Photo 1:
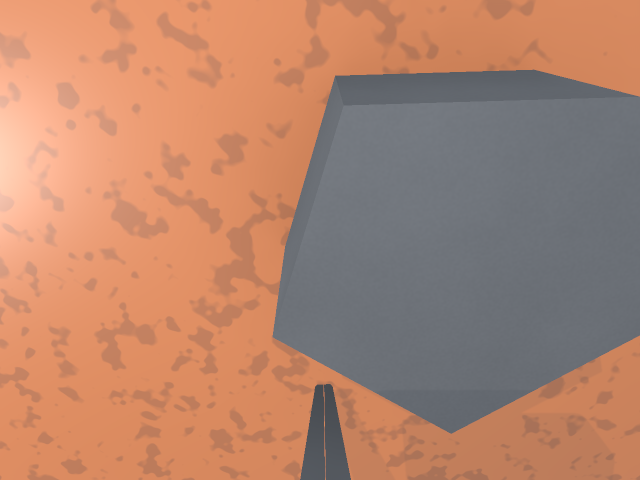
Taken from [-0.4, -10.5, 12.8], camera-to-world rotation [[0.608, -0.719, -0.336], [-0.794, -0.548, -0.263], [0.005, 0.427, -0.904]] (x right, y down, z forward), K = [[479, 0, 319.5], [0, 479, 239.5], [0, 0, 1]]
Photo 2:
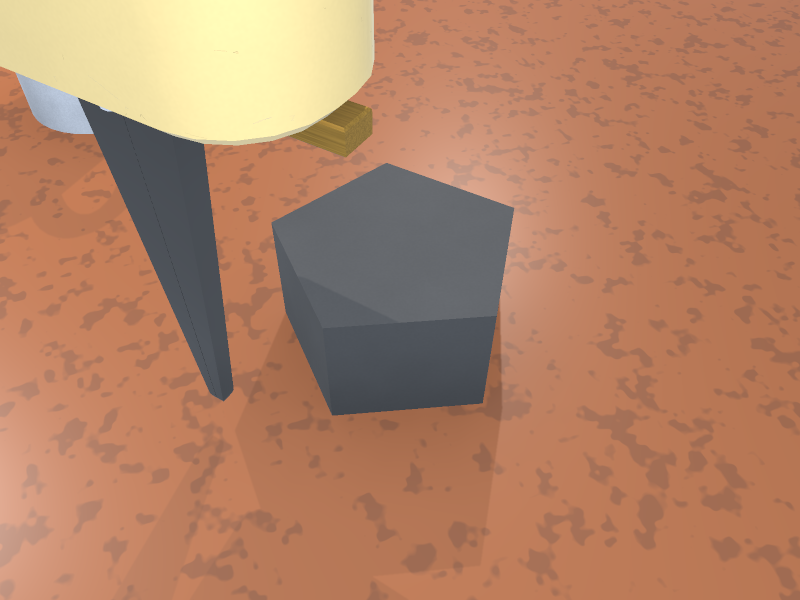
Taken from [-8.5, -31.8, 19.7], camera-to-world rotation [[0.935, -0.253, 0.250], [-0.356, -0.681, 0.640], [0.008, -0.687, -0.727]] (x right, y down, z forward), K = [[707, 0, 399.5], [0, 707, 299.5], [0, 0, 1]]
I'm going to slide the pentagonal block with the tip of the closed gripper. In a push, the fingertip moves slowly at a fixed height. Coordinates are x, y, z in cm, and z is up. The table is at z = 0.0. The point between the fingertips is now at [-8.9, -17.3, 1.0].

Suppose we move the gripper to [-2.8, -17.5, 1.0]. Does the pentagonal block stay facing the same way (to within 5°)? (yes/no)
no
